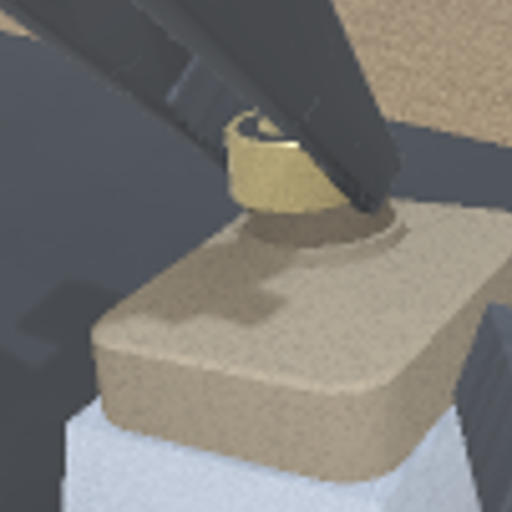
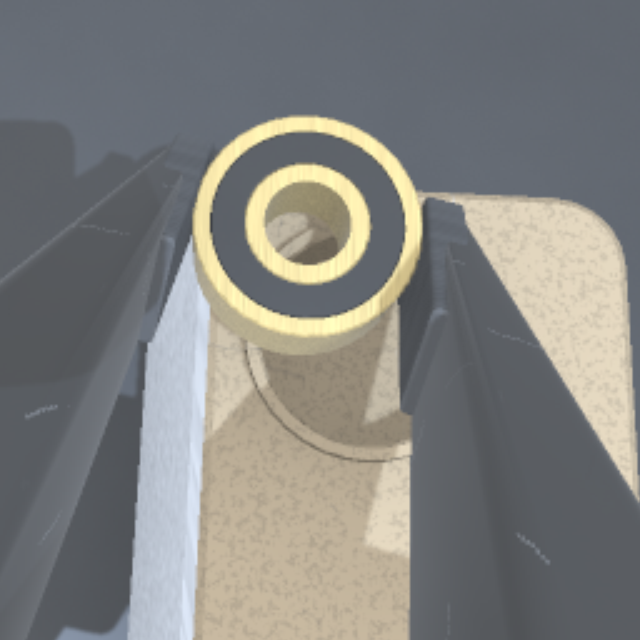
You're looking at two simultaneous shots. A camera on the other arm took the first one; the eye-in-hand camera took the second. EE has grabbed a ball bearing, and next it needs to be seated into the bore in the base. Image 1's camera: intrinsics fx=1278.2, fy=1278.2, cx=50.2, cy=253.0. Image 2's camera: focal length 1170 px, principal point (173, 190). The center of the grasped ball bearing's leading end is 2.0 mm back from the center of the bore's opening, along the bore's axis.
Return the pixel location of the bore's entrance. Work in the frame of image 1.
(319, 217)
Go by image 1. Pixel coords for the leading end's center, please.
(300, 185)
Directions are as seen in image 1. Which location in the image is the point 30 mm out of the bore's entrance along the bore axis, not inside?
(310, 90)
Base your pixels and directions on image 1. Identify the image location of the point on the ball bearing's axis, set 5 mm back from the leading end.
(299, 166)
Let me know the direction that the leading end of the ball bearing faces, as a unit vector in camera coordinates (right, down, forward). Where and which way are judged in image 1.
[0.14, 0.91, 0.38]
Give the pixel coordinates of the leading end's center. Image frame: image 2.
(298, 250)
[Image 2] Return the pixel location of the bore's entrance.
(368, 335)
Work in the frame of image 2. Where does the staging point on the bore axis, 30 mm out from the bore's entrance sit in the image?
(398, 292)
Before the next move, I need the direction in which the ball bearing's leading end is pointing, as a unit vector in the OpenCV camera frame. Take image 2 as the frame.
[0.02, 0.30, 0.95]
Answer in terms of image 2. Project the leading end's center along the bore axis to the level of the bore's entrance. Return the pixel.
(297, 253)
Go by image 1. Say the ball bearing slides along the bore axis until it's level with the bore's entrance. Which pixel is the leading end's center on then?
(301, 193)
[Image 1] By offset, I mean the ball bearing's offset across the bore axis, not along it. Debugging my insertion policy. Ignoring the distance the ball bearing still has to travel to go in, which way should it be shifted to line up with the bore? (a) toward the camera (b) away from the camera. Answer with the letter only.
a
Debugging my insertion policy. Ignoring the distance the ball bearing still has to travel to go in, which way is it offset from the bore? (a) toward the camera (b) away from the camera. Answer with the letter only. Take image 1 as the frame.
b
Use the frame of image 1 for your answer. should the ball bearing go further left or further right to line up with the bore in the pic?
further right
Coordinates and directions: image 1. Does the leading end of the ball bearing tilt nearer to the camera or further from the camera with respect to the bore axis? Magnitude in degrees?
1 degree further
